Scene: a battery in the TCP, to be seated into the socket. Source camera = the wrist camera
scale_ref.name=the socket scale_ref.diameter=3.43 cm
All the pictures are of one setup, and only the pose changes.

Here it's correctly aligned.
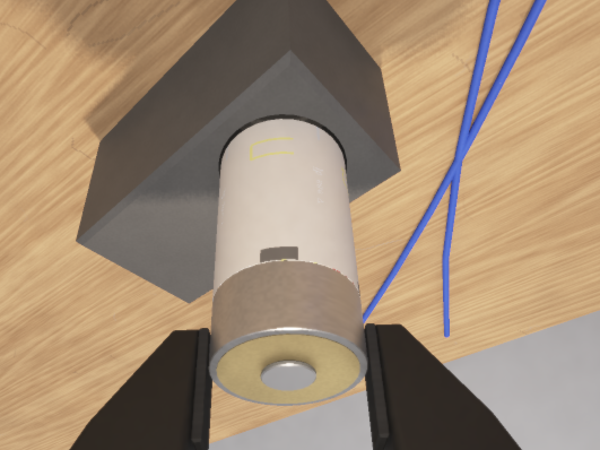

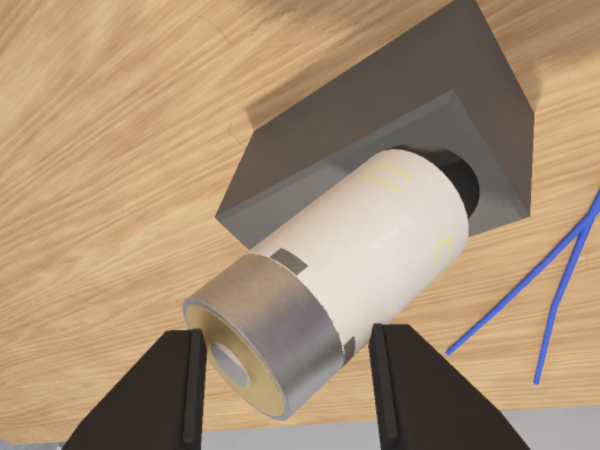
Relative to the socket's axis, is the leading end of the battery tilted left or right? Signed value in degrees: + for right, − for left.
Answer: 29.4
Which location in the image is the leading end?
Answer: (411, 210)
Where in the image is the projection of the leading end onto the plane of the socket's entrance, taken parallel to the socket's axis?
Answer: (421, 162)

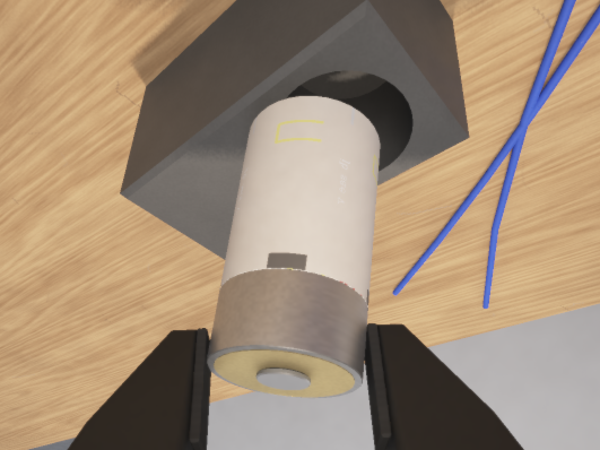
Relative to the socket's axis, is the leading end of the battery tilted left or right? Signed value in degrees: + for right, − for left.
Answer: 4.5
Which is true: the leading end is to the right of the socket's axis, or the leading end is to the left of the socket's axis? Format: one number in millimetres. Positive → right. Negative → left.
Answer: -7.3
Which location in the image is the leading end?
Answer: (313, 146)
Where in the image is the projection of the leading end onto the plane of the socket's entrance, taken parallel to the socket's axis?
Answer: (314, 135)
